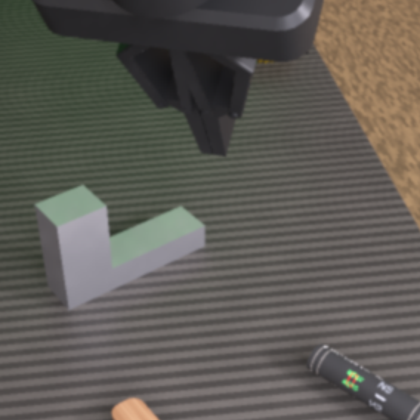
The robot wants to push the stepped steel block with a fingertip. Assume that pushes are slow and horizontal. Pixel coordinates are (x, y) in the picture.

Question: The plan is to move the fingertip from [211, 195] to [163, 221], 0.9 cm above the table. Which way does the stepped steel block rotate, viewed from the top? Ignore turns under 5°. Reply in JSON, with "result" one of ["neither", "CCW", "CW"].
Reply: {"result": "neither"}
